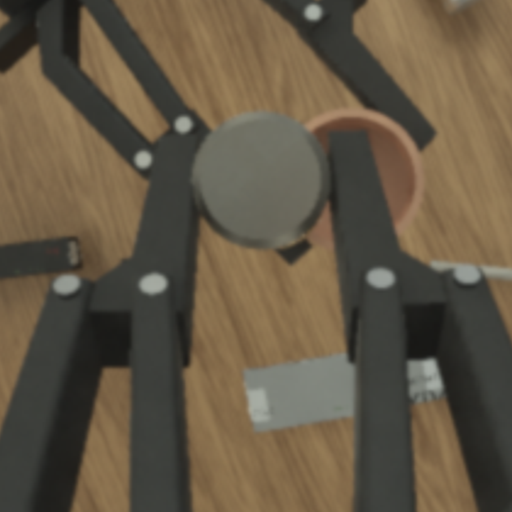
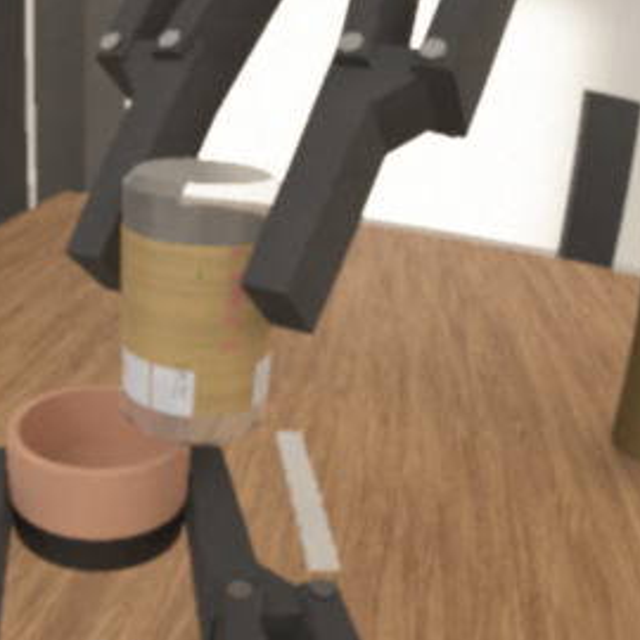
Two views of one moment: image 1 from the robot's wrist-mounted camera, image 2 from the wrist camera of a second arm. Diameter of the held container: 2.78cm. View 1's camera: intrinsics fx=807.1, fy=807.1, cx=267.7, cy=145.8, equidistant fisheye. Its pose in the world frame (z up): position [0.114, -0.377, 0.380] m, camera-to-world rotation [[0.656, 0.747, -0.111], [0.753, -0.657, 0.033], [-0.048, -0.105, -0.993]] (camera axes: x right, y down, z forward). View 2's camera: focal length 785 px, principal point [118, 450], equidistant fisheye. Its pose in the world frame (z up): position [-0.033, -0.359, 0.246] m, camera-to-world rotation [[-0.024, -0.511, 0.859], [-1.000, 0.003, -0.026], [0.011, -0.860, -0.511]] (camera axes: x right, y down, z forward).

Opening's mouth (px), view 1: [351, 180]
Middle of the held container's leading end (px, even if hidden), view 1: [271, 194]
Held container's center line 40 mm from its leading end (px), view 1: [262, 182]
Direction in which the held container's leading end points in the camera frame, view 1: [0.05, 0.12, 0.99]
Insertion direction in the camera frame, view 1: [0.05, 0.11, 0.99]
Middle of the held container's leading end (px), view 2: [193, 414]
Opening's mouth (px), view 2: [98, 425]
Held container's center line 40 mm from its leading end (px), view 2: [202, 213]
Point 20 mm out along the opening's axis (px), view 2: [98, 338]
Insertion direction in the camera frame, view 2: [-0.01, 0.86, 0.52]
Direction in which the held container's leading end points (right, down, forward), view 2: [0.00, 0.85, 0.52]
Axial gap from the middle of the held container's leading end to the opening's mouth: 0.9 cm
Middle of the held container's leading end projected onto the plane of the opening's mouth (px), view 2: [190, 451]
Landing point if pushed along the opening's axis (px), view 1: [273, 196]
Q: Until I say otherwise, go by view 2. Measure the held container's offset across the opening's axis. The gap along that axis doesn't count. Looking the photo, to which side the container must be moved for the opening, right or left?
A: Left
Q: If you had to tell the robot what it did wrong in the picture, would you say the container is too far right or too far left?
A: I'd say it's too far right.
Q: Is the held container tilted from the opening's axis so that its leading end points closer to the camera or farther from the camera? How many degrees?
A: Farther, 1°
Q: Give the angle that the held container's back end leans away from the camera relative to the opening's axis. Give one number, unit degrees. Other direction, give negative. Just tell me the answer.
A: -1
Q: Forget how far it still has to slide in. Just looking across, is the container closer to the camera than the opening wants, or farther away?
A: closer
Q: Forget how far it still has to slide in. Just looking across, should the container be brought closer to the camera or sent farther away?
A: farther away
